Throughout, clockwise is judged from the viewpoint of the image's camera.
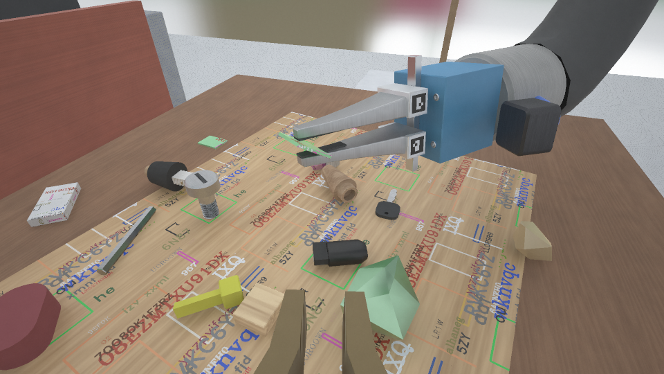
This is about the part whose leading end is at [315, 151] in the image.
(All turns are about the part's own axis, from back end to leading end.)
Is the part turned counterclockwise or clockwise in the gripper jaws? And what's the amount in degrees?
32 degrees clockwise
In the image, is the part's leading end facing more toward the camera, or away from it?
toward
